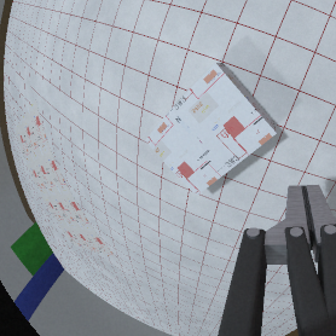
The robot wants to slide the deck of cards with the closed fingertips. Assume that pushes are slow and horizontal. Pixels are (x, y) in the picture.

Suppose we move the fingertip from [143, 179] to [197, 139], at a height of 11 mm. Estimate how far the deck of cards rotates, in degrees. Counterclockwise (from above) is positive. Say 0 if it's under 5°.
0

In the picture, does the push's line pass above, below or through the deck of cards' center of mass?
Through it

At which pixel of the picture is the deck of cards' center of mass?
[206, 133]

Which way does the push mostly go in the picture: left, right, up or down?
right
